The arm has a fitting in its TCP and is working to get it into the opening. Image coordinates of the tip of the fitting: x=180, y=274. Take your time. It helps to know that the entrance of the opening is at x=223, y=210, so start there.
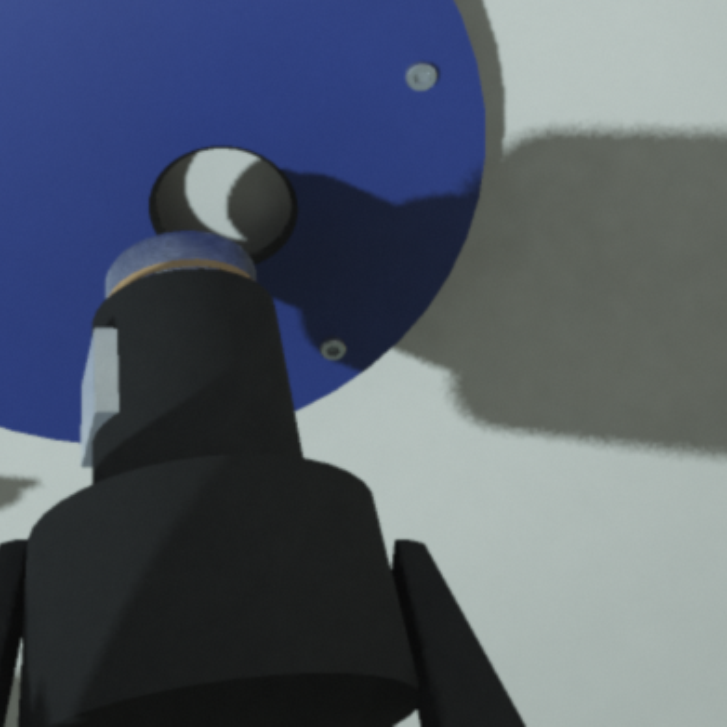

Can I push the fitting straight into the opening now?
No. Tilt the fitting's rear end 10 degrees to the left and 16 degrees nearer to the camera, pivoting on its tip. Shift the fitting 5.2 mm to the right. Then slide it straight in.
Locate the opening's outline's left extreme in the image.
x=155, y=204
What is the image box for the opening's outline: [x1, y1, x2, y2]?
[155, 151, 291, 264]
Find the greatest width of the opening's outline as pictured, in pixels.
136 px
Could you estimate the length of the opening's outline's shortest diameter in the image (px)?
113 px
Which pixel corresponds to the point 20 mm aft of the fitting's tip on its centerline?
x=194, y=426
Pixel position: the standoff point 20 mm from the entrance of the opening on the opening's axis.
x=218, y=304
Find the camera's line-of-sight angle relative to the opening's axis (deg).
35 degrees
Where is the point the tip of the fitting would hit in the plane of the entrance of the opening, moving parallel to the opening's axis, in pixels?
x=187, y=208
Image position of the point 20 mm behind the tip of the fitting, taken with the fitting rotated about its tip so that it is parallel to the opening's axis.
x=166, y=396
